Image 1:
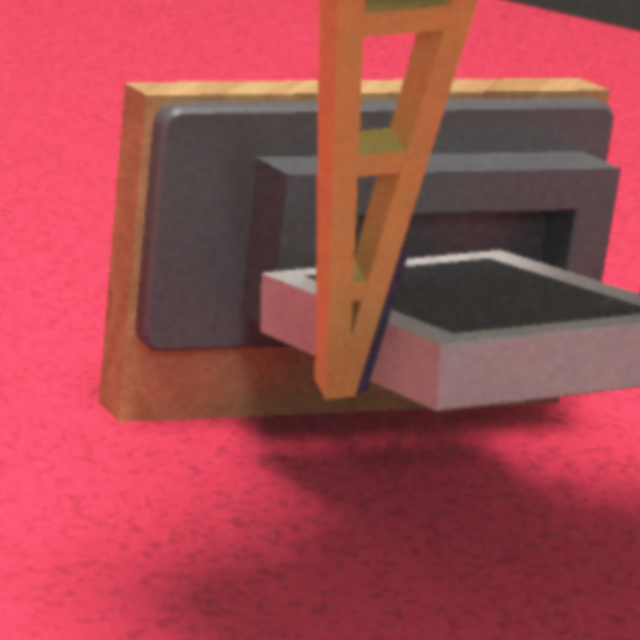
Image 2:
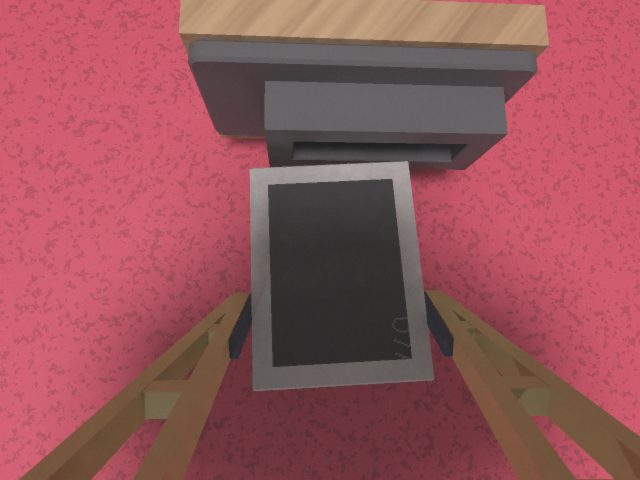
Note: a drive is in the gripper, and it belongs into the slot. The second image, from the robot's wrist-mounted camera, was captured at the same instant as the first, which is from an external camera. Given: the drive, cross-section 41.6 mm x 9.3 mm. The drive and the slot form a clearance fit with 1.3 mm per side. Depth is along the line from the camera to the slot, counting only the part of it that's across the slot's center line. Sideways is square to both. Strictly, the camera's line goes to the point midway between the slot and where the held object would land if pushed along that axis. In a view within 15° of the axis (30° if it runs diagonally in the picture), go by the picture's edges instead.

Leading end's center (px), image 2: [328, 171]
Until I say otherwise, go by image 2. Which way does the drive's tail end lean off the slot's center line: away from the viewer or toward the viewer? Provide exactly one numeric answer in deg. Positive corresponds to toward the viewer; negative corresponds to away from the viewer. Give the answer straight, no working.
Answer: +5
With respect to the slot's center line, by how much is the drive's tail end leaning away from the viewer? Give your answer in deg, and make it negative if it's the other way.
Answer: -5
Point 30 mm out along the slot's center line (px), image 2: [382, 265]
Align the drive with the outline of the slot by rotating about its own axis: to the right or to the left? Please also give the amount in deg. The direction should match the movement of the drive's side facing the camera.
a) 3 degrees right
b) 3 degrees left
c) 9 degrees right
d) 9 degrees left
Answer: a
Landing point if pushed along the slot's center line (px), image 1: [370, 283]
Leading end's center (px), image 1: [380, 290]
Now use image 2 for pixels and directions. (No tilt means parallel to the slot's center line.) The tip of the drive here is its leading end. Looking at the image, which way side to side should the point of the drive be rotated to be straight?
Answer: Right
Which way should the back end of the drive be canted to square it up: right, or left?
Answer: It should be canted left.
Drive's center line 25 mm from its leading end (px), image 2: [334, 260]
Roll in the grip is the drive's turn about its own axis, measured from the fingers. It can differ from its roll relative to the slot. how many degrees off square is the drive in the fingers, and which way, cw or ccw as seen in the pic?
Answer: 2° cw
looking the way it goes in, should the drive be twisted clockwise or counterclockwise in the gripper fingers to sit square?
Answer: counterclockwise
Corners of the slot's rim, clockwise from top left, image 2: [293, 142], [468, 144], [451, 161], [293, 159]
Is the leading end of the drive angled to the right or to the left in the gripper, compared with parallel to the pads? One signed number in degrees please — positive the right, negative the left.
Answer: -3
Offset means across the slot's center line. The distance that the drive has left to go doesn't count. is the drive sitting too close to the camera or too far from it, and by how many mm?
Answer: too far from the camera, 3.3 mm
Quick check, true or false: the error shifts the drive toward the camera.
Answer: False
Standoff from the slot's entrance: 3.6 mm
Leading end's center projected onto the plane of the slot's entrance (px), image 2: [328, 158]
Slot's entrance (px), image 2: [377, 152]
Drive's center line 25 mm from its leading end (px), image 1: [461, 320]
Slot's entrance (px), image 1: [446, 250]
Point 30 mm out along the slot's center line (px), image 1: [540, 302]
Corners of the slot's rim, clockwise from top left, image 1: [323, 216], [576, 210], [565, 282], [314, 290]
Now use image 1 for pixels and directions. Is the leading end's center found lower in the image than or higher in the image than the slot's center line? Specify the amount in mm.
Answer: 10.6 mm lower
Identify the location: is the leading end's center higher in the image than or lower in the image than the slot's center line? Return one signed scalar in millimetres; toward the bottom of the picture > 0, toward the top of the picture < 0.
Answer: +10.6
